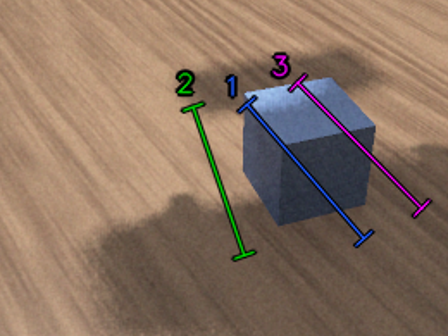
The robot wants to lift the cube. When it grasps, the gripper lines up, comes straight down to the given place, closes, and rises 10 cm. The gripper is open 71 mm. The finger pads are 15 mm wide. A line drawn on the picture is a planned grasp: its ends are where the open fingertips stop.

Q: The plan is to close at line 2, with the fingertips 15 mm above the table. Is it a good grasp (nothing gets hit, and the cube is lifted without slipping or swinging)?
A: No
